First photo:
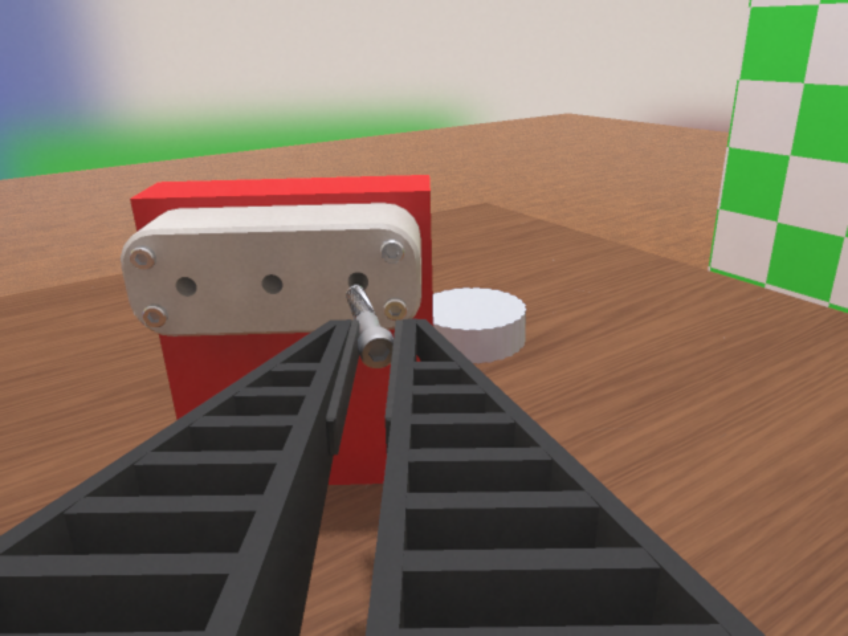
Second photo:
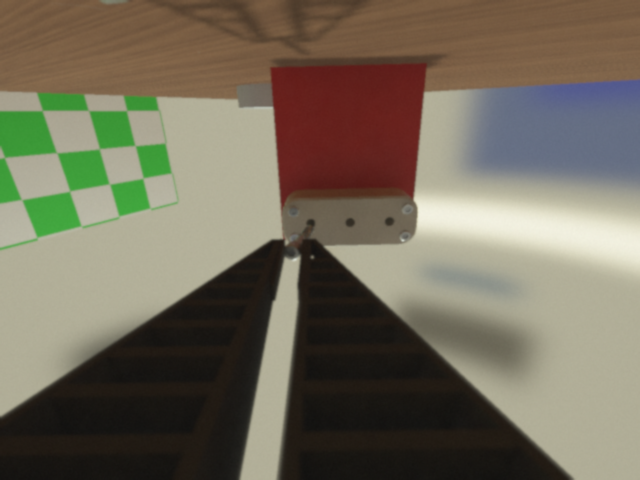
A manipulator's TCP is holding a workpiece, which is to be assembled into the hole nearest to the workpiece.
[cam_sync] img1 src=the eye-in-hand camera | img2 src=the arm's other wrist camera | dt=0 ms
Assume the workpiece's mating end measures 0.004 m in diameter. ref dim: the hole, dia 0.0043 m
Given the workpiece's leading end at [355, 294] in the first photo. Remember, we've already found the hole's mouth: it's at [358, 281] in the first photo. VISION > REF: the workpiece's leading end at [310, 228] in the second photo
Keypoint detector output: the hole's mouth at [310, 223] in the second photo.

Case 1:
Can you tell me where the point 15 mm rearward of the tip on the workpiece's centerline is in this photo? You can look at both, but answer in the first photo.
[368, 325]
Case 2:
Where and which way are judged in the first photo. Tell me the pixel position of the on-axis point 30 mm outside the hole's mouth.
[342, 346]
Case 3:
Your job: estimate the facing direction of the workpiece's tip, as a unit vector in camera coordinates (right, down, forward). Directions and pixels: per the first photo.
[-0.25, -0.40, 0.88]
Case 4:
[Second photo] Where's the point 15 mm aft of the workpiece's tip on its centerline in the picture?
[299, 241]
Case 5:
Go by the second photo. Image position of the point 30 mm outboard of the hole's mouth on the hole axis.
[308, 251]
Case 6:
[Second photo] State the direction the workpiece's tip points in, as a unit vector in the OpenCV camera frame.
[0.23, -0.36, 0.90]
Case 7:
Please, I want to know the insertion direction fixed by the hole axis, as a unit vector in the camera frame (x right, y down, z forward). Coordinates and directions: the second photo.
[0.00, -0.38, 0.93]
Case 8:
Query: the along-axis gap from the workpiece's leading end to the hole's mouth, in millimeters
7.1
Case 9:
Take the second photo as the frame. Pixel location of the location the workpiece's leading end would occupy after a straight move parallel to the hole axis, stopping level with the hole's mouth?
[310, 223]
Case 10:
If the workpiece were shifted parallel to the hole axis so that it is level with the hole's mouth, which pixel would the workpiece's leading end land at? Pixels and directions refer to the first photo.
[358, 281]
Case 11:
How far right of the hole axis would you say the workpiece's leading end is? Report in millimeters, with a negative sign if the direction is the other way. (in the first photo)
0.1
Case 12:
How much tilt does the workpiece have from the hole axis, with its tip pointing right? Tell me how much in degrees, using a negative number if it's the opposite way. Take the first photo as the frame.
-13.2
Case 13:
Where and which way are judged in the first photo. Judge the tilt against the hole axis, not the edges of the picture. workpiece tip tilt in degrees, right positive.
-13.2
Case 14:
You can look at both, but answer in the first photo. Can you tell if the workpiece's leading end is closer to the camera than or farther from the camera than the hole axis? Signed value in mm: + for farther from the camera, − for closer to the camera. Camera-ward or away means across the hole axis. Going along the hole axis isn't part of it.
-0.1
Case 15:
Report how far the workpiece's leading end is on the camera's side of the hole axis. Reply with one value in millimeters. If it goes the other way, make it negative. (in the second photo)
0.0
